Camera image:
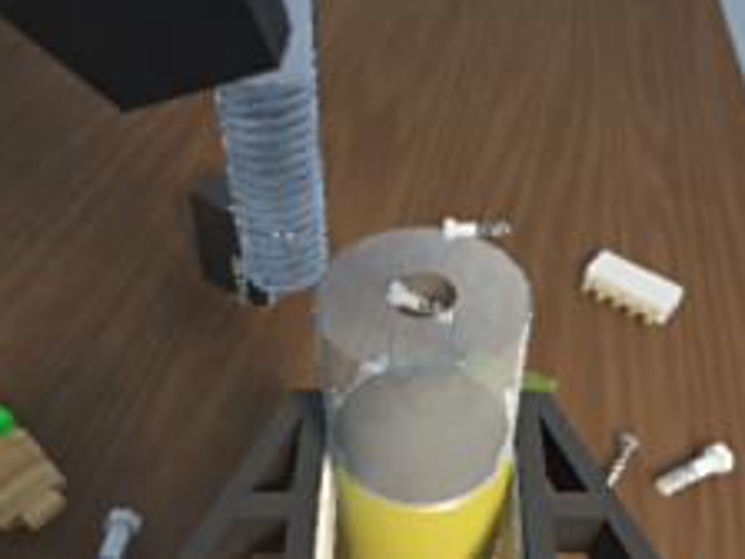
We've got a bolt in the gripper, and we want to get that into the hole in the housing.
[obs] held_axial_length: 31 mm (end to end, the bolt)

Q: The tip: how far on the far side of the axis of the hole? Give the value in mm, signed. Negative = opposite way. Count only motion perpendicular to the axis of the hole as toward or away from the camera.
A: -8.1
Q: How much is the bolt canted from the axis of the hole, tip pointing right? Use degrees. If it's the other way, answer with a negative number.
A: -2
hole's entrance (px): (422, 294)
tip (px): (286, 265)
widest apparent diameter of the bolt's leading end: 82 px
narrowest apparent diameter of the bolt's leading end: 53 px
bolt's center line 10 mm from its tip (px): (272, 144)
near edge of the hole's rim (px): (425, 318)
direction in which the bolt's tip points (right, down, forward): [-0.05, 0.74, 0.67]
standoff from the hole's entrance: 11.1 mm
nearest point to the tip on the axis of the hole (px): (422, 192)
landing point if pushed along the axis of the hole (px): (301, 369)
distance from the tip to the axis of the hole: 13.4 mm
